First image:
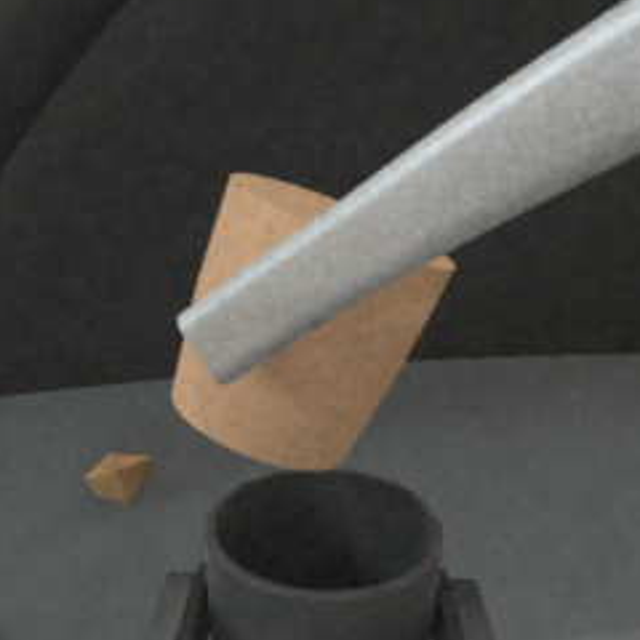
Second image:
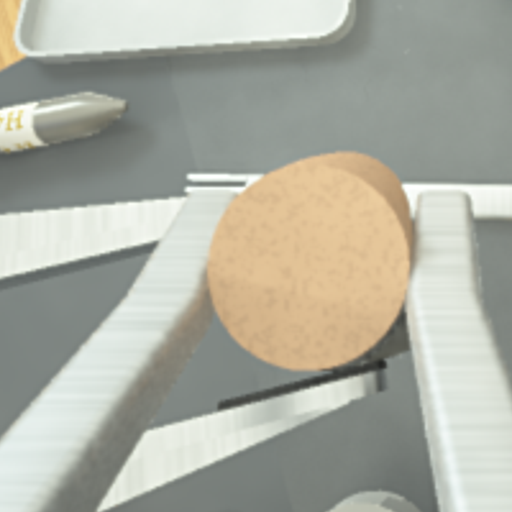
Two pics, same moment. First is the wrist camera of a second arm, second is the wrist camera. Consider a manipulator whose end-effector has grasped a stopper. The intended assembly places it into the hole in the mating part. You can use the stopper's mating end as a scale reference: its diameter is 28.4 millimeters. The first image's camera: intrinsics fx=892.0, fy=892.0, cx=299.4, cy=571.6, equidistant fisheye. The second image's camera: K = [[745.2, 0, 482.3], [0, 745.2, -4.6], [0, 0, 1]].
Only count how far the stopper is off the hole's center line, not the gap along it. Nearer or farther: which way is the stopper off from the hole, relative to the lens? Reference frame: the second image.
Nearer
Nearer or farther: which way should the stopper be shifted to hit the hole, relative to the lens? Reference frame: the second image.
Farther
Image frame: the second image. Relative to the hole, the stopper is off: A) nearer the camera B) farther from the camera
A
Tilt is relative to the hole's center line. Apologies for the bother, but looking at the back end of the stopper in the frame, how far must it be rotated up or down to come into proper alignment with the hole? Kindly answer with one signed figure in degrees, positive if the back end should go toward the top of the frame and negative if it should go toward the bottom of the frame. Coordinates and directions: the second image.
+17°
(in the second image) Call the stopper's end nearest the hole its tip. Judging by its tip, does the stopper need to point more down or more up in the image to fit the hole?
down
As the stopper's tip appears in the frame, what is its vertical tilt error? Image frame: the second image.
Tip tilted up
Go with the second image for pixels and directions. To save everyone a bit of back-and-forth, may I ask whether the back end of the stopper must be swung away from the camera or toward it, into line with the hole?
Away
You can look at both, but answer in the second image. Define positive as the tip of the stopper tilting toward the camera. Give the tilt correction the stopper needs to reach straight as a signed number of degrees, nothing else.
13
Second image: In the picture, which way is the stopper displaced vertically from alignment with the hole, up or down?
Up
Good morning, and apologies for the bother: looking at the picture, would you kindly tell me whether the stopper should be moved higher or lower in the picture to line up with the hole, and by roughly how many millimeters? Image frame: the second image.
Lower, by 11.6 mm
